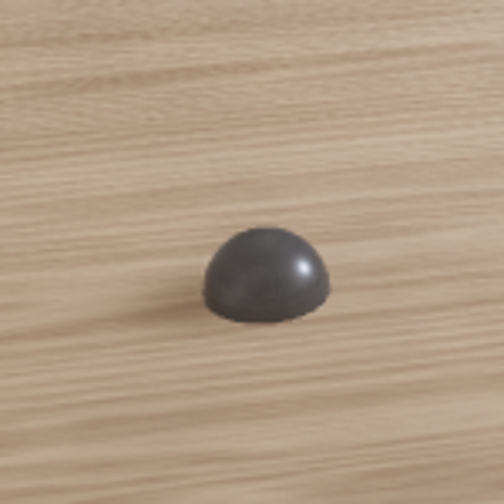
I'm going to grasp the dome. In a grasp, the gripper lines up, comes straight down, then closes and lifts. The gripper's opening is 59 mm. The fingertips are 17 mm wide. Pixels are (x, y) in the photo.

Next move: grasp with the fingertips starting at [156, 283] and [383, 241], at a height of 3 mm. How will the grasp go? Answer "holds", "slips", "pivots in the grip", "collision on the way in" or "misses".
holds
